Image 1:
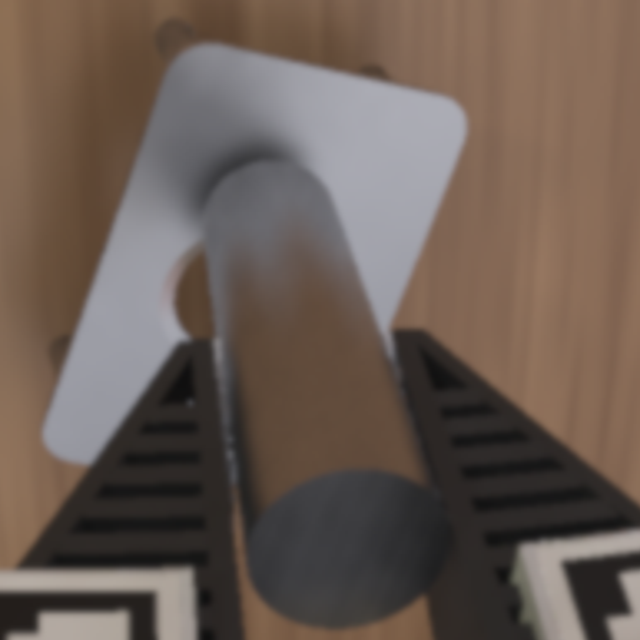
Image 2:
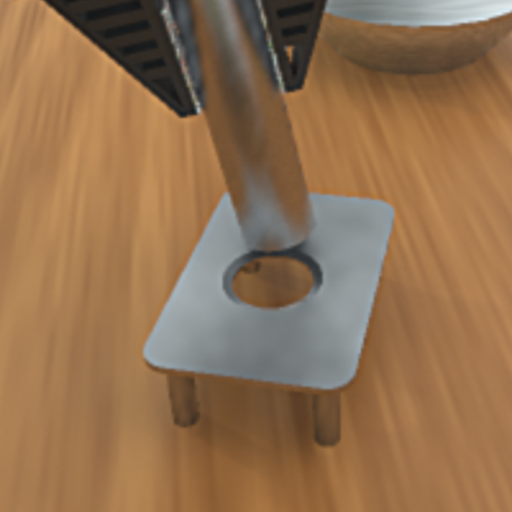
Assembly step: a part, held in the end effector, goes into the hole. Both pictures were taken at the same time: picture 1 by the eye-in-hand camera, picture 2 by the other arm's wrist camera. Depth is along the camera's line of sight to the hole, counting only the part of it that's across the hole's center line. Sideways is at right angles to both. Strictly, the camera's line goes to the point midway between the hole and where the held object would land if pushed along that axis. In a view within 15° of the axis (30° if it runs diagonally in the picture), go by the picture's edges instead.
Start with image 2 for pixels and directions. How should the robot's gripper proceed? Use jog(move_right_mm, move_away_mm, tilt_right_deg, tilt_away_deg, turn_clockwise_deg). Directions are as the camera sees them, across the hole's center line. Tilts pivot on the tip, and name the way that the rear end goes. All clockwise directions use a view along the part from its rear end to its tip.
jog(-2.0, -11.6, 11, -3, 0)
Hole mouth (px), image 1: (240, 297)
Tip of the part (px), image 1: (269, 222)
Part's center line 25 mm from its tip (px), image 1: (293, 321)
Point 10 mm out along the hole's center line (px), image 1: (262, 340)
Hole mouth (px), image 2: (272, 278)
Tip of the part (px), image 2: (279, 228)
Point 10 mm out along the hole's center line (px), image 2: (269, 237)
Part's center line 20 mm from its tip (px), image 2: (255, 144)
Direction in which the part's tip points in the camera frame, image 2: [0.19, 0.84, 0.51]
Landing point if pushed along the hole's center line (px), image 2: (280, 241)
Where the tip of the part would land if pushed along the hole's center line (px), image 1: (262, 210)
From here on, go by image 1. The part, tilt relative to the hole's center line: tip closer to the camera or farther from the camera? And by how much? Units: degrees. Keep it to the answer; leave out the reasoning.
8° farther
